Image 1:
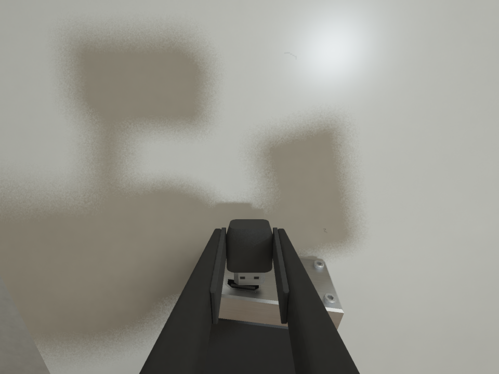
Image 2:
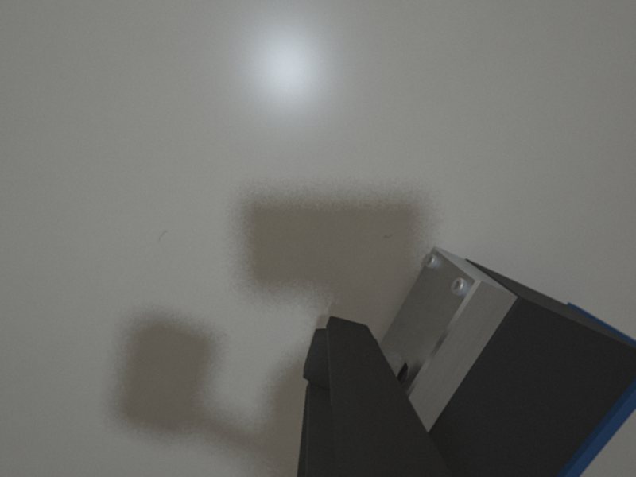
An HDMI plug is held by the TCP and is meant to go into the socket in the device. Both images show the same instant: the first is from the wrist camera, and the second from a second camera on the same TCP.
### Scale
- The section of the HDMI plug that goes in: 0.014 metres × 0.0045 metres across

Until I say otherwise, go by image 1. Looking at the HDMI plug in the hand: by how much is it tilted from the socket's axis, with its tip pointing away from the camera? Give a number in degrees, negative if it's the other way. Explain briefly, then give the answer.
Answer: If it were straight, the HDMI plug would be seen about 47° from end-on
It's seen about 48° from end-on
Its back end leans 48 - 47 = 1° further from the camera, so its tip points nearer to the camera
Answer: -1
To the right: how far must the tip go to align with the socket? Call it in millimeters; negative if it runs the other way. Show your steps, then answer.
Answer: Tip at (249,281), socket at (243,285)
Gap along the axis ≈ 2.5 mm
Pushed straight in, it lands at (248,286)
Its miss has a component of 5.6 px to the right
Scale that way ≈ 2.17 px/mm
Offset = 5.6 / 2.17 = 2.6 mm
Answer: -2.6
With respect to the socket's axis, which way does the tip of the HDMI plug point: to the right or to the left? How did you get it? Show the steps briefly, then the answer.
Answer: Tip at (249,281)
30 mm back along its center line: (249,224)
If it were straight, that would be at (260,226)
The difference has a component of 11.1 px to the left
At about 2.42 px/mm, that's 11.1 / 2.42 = 4.6 mm
Its back end leans asin(4.6 / 30) = 9° that way, so its tip points to the right
Answer: right
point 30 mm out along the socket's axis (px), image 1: (253,230)
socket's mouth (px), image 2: (397,382)
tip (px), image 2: (394,374)
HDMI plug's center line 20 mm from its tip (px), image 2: (339,360)
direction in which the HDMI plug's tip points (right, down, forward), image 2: [0.96, 0.27, 0.06]
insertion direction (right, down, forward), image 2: [0.91, 0.40, 0.13]
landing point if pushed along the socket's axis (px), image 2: (401,377)
